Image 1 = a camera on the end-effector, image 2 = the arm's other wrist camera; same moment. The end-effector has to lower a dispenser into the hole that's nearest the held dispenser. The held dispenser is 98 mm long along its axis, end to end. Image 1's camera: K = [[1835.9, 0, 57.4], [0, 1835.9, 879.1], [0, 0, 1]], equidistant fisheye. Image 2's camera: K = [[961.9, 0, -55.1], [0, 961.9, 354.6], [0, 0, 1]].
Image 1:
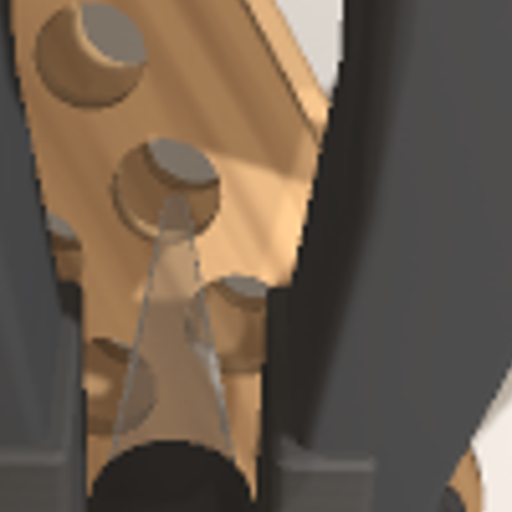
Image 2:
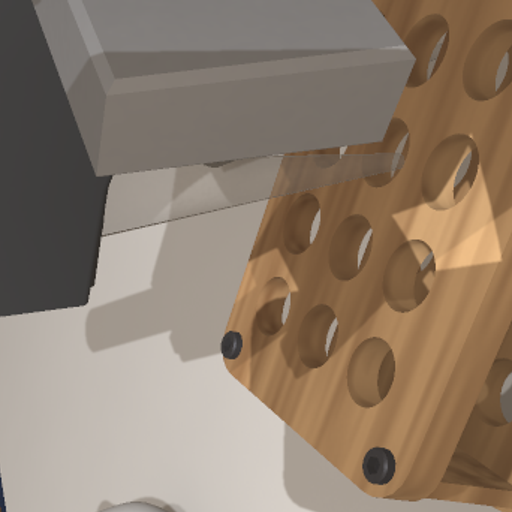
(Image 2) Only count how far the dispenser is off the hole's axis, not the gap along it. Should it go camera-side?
No.

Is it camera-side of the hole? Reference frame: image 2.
Yes.

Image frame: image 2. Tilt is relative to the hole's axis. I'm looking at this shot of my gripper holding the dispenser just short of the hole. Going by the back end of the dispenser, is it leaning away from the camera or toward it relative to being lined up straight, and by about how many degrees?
Away from the camera, 4°

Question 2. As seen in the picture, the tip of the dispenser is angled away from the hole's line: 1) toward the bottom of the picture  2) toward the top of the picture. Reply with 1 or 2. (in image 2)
2

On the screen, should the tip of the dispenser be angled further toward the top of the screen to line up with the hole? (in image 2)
No

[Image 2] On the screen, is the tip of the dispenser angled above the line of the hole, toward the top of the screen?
Yes
